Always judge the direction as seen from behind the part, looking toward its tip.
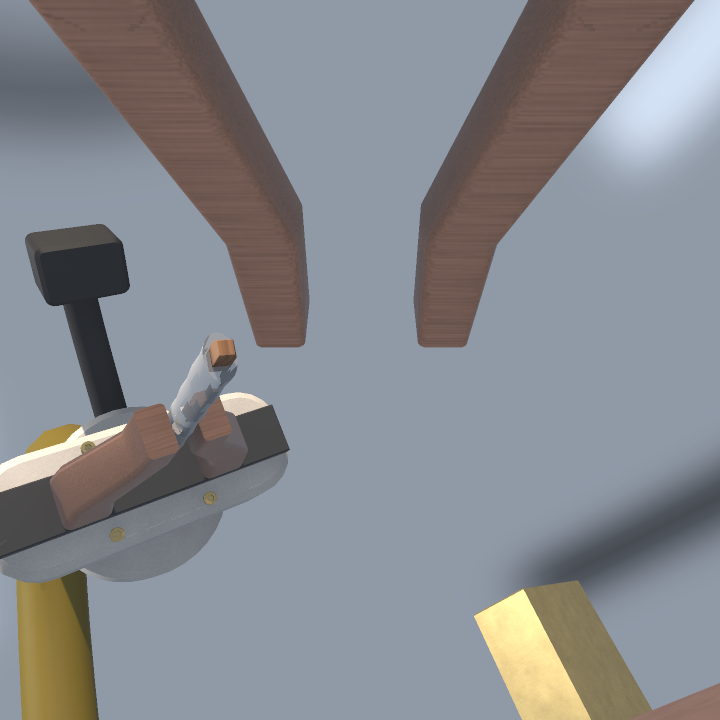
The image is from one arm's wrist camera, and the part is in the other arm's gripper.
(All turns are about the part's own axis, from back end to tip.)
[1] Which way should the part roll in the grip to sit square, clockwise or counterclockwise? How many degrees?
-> Clockwise, 10°
